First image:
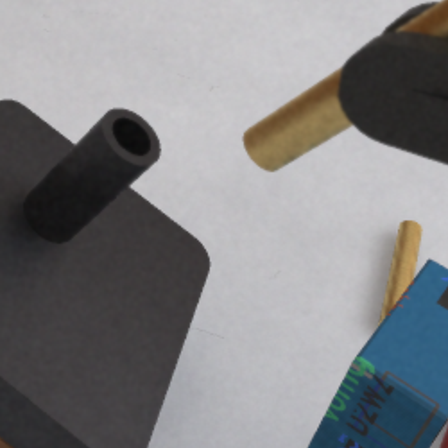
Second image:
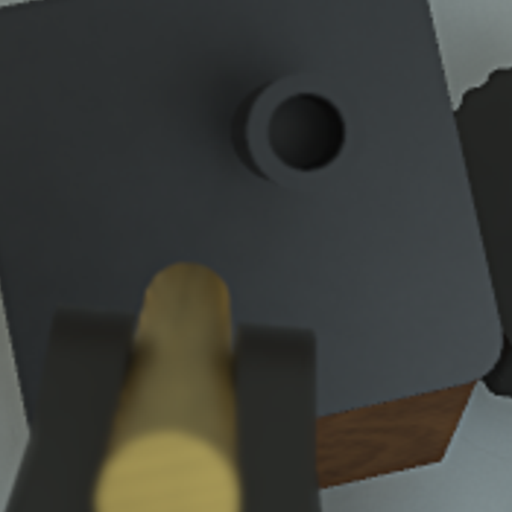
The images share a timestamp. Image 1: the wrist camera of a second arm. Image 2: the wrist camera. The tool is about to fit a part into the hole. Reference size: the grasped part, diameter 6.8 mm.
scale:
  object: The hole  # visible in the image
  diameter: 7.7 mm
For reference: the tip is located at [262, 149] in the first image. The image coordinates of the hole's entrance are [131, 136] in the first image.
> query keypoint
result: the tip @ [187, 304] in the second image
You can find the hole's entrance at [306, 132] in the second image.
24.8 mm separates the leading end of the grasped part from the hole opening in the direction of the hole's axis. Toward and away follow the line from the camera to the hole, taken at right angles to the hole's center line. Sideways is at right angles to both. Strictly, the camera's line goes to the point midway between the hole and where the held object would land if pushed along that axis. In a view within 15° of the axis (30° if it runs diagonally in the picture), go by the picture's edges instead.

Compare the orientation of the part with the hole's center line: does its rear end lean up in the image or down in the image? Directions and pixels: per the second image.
down
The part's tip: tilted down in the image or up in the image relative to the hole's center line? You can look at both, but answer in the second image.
up
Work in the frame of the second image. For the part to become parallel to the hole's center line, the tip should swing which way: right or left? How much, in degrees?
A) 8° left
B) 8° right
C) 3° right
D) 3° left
D
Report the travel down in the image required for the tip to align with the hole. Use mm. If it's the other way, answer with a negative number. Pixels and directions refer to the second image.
-13.8
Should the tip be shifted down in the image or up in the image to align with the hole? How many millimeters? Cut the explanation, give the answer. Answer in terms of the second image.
up, 13.8 mm
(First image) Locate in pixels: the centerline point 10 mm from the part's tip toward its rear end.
[316, 115]
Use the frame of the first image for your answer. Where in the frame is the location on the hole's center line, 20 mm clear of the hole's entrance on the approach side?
[204, 66]
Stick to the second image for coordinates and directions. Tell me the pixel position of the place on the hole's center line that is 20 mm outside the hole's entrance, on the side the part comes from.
[332, 132]
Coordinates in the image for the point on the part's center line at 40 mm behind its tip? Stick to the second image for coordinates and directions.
[171, 466]
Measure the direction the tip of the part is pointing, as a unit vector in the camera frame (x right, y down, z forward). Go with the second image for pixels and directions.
[0.00, -0.02, 1.00]
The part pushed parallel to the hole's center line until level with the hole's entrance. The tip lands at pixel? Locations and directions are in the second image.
[180, 274]
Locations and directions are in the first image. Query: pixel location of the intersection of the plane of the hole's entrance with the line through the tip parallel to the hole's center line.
[158, 233]
